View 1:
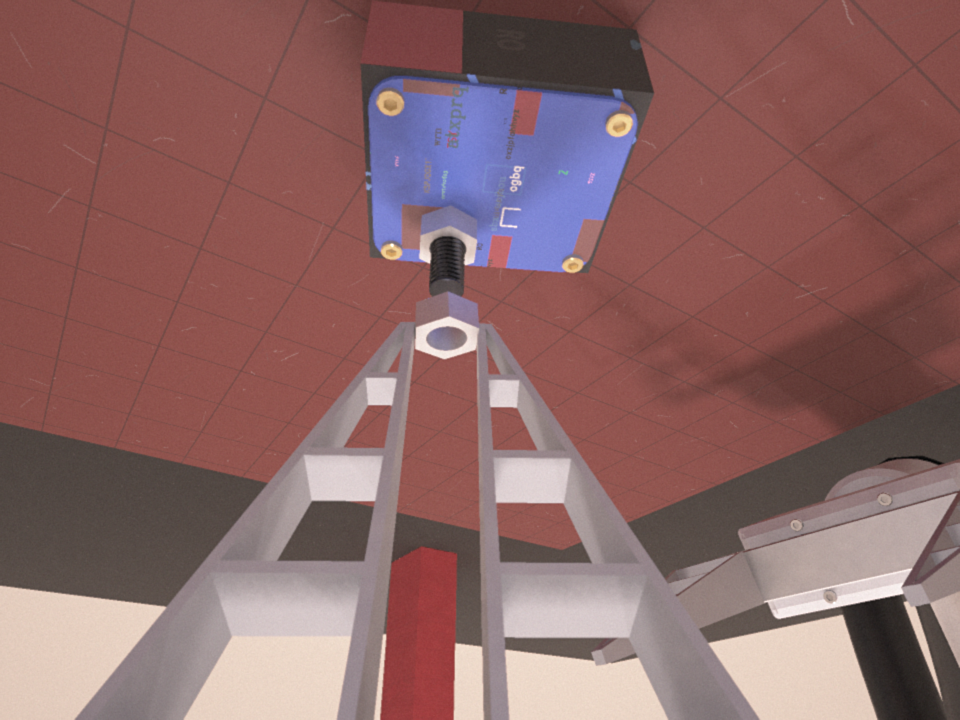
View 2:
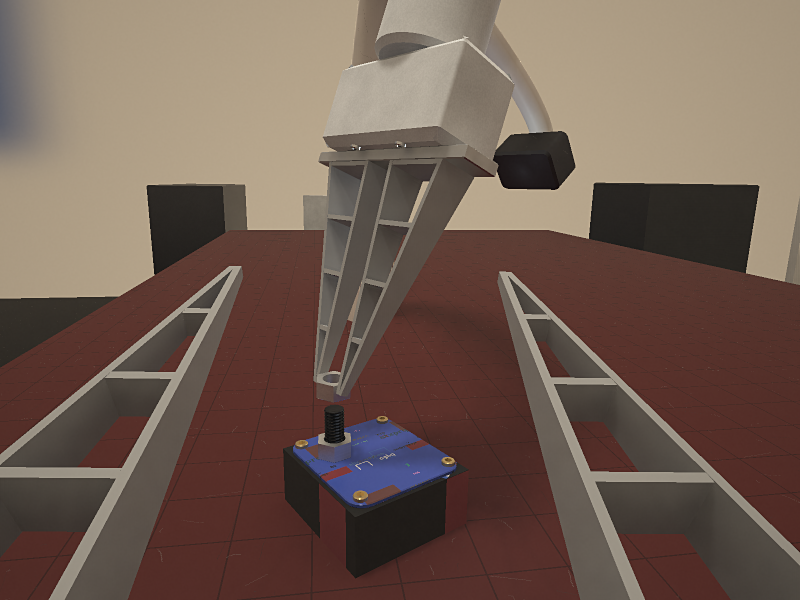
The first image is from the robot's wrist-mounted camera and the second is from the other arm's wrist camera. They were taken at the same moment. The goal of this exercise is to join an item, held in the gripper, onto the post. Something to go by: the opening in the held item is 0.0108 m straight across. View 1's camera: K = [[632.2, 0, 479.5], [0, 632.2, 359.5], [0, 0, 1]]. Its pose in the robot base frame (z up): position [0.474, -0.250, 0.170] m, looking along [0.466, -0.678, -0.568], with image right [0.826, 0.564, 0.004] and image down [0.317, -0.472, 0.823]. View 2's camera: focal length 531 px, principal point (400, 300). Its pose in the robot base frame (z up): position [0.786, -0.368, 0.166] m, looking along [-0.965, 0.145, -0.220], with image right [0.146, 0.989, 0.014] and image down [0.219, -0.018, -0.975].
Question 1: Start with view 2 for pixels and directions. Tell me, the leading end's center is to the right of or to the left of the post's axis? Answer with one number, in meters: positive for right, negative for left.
-0.0002

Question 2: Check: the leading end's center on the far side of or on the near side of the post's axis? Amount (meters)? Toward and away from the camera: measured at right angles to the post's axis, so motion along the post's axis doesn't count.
0.0001 m to the near side

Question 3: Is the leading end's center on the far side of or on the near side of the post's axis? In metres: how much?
0.0001 m to the near side

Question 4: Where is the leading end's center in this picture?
(333, 394)

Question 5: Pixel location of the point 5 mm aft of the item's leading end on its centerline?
(333, 385)

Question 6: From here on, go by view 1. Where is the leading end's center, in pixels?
(445, 313)

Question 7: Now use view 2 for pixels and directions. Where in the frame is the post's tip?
(334, 408)

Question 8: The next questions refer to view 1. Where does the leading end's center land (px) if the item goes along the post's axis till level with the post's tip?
(446, 292)

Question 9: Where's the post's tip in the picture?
(446, 291)

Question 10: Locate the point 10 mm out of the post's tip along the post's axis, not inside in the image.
(445, 320)

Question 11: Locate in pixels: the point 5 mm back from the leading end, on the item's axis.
(446, 328)

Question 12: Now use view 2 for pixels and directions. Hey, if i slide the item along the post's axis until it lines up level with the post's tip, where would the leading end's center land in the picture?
(333, 408)

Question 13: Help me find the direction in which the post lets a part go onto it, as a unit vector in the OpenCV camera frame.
[-0.01, 0.98, 0.22]

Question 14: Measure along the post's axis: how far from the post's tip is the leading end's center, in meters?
0.0074 m

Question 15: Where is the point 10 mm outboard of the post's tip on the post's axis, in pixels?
(333, 389)
